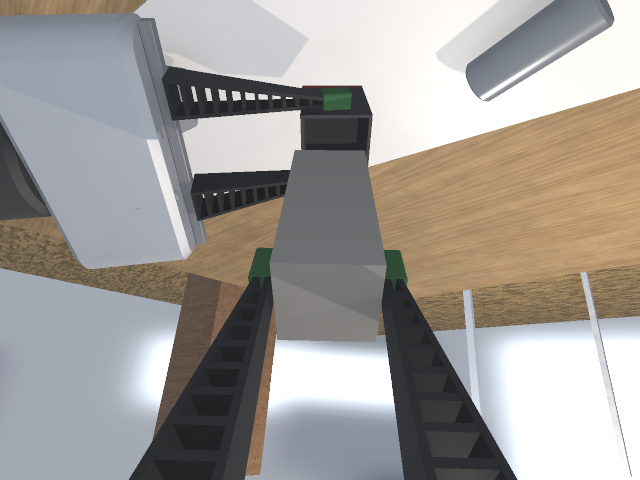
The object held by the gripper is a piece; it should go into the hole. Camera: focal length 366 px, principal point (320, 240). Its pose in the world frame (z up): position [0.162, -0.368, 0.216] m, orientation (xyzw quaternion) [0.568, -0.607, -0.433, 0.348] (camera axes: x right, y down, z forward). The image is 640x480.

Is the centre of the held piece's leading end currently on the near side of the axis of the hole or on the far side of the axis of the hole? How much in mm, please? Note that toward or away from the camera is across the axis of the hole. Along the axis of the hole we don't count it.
2.3 mm to the far side
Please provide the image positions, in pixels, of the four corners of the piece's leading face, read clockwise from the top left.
(294, 149), (364, 150), (360, 211), (297, 210)
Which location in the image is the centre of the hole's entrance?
(335, 149)
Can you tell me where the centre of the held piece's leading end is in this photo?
(329, 182)
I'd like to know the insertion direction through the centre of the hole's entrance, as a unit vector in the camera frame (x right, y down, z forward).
[-0.02, -0.62, 0.79]
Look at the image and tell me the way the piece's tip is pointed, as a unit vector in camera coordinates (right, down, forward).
[0.03, -0.58, 0.81]
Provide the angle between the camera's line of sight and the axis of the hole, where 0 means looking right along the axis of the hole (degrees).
24
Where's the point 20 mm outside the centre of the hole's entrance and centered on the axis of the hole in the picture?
(337, 165)
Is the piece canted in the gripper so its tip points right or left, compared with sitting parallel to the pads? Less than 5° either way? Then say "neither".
neither
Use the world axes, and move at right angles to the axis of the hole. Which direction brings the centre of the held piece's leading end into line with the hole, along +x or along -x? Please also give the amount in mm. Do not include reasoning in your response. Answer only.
1.9 mm +x
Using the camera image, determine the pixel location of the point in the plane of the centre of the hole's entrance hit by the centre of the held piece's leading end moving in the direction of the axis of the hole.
(327, 154)
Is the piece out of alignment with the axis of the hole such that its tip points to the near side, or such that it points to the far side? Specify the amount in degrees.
3° to the far side
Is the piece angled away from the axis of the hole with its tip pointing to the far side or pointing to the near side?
Far side
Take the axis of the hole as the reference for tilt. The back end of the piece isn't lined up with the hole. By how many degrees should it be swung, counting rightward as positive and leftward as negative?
+2°
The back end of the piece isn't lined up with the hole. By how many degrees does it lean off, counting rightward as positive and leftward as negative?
-2°
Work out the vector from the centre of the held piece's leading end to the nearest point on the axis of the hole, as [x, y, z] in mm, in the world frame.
[1.9, -4.8, -1.8]
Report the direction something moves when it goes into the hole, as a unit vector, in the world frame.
[-0.48, 0.13, -0.87]
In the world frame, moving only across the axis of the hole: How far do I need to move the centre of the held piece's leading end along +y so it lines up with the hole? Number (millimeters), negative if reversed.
-4.8
